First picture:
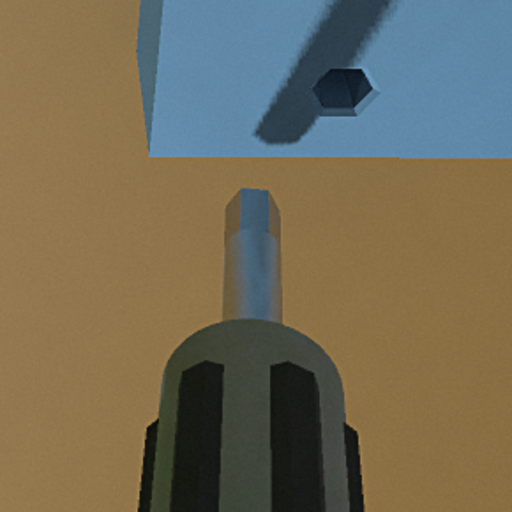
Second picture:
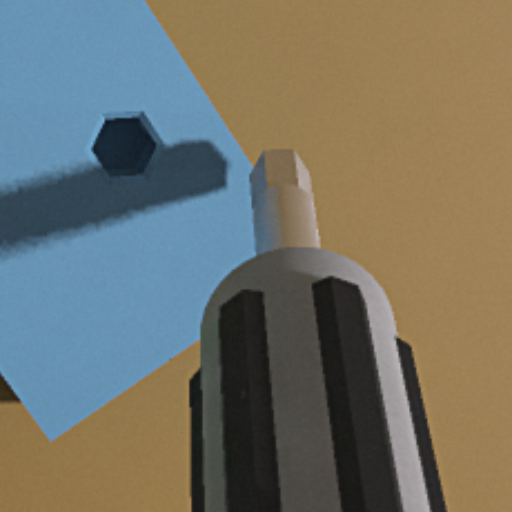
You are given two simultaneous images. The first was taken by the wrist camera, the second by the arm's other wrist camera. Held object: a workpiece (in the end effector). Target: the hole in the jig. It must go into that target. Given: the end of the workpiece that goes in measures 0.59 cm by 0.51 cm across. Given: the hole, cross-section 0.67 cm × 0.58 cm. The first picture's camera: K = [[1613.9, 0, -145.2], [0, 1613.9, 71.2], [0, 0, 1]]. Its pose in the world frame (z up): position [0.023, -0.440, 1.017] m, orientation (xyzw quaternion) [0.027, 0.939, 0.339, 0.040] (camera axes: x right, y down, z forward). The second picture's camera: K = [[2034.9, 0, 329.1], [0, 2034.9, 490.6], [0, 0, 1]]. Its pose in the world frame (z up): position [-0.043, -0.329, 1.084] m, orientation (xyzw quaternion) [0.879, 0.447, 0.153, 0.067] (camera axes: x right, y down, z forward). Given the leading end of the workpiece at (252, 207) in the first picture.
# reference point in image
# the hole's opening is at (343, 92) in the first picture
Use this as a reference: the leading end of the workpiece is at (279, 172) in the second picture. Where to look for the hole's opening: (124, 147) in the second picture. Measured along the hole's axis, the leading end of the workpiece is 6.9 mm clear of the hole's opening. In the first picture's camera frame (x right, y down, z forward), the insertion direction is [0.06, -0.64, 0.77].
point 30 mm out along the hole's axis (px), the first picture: (398, 296)
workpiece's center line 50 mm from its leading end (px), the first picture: (250, 494)
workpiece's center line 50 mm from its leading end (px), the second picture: (307, 419)
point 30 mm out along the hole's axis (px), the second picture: (164, 181)
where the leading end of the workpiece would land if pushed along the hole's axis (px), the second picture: (266, 165)
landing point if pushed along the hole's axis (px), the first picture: (244, 165)
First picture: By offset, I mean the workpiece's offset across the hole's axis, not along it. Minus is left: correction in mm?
12.2 mm
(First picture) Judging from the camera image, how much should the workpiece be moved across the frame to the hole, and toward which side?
12.2 mm toward the right
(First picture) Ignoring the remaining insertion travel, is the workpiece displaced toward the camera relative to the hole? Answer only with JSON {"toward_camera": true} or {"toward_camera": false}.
{"toward_camera": false}
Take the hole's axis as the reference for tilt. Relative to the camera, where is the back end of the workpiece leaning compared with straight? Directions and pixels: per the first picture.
Toward the camera
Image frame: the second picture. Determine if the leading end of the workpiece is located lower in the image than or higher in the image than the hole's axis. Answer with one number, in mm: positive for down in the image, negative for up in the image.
2.1
